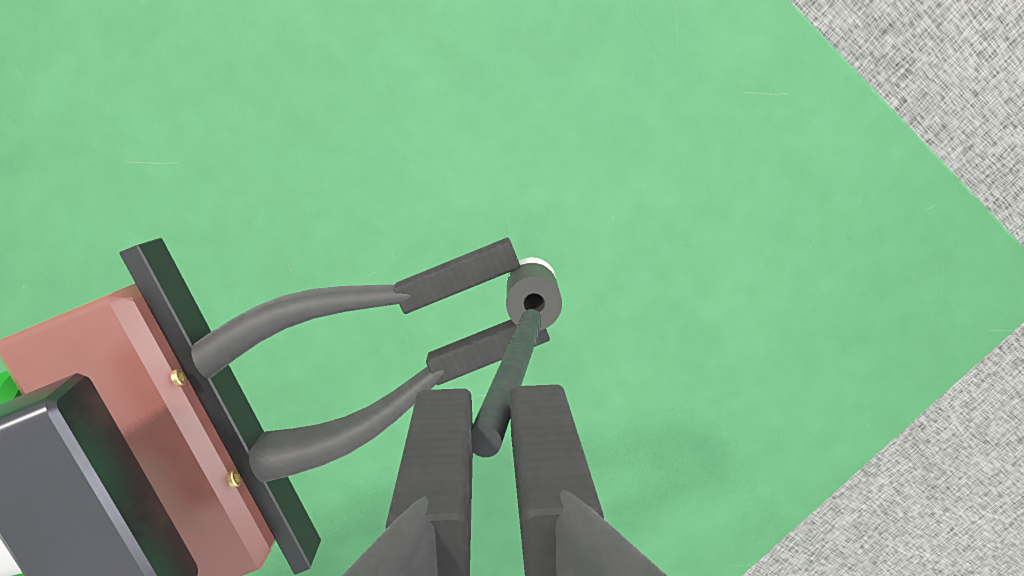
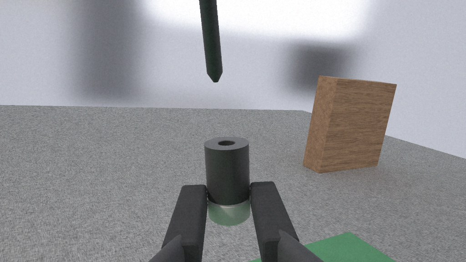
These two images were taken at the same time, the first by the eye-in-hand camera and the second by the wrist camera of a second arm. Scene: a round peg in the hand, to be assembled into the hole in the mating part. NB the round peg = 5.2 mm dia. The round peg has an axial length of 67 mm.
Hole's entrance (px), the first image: [534, 303]
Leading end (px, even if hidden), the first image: [533, 316]
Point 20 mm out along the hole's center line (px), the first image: [536, 324]
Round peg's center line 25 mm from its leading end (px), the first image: [520, 349]
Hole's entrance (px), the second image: [226, 142]
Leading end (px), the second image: [215, 81]
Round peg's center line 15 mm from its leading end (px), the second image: [211, 33]
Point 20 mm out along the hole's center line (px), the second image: [224, 84]
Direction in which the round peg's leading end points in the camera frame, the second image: [0.08, 0.92, 0.39]
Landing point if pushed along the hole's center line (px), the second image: [218, 143]
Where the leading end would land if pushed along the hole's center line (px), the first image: [530, 295]
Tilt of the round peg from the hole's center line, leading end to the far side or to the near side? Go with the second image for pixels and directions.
Far side
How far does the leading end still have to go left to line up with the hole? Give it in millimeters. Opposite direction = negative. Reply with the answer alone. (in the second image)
-2.6
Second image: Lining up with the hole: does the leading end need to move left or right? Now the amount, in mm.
2.6 mm right
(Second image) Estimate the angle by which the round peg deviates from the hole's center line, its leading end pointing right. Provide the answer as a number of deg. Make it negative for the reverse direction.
+3
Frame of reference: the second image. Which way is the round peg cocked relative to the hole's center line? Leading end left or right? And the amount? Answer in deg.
3° right
